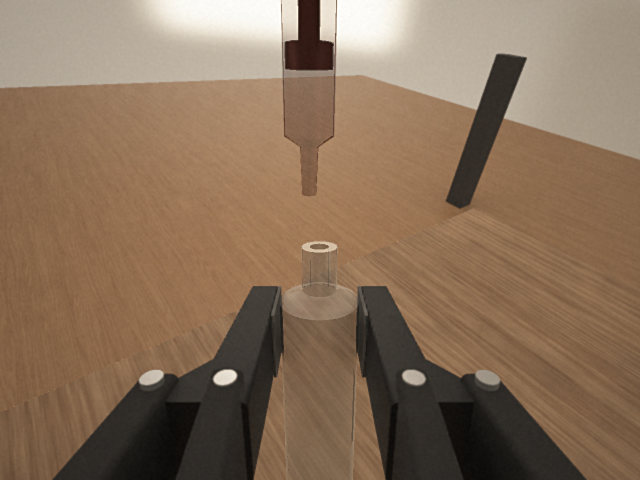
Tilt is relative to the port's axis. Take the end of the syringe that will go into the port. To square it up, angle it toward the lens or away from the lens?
Toward the lens
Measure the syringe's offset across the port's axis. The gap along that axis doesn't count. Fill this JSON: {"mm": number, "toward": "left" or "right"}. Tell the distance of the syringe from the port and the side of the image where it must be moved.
{"mm": 3.1, "toward": "right"}
